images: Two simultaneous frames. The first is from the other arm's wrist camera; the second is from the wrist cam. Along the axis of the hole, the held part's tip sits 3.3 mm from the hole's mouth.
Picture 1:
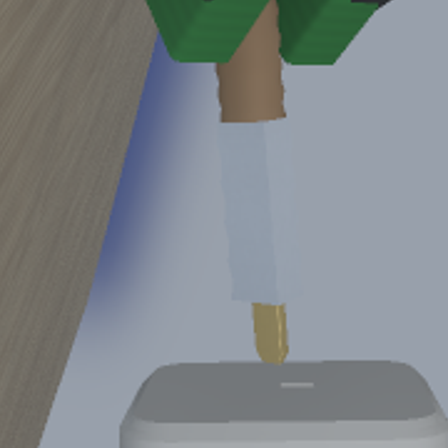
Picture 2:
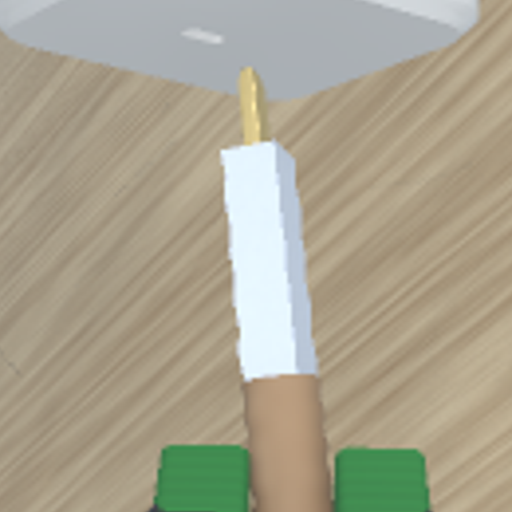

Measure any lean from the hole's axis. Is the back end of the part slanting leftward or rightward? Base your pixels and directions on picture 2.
It slants rightward.
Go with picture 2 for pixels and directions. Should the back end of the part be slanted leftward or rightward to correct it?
It should be slanted leftward.
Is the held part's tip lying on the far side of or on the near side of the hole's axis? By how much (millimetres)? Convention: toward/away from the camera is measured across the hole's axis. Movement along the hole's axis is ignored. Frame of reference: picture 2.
Near side, 0.8 mm
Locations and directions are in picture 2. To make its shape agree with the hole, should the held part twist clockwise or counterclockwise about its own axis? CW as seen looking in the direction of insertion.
Counterclockwise
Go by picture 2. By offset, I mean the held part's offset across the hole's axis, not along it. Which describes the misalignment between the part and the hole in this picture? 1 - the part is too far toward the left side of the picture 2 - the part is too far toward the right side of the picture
2
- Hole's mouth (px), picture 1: (297, 384)
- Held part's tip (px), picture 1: (273, 361)
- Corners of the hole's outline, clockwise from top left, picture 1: (279, 382), (315, 382), (316, 386), (279, 386)
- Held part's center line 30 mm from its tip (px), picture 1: (249, 76)
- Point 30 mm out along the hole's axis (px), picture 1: (295, 108)
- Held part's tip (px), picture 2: (250, 72)
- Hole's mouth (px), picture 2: (205, 36)
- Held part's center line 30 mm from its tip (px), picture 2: (286, 435)
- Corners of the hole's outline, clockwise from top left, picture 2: (178, 34), (191, 28), (232, 38), (218, 44)
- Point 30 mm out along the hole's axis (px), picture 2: (194, 396)
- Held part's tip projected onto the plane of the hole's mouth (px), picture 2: (251, 34)
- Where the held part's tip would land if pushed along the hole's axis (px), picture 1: (273, 391)
